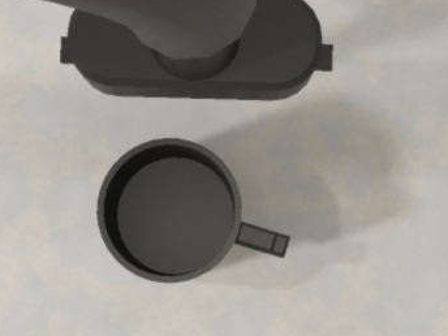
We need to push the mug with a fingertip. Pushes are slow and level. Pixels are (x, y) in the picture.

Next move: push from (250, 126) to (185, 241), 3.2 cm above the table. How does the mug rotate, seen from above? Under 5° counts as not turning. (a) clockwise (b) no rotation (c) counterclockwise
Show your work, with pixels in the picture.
In the picture, it goes mostly down.
The center of mass is at (183, 216).
The push's line passes right of the center of mass.
Pushing down, right of the center of mass, turns it clockwise.
Answer: a
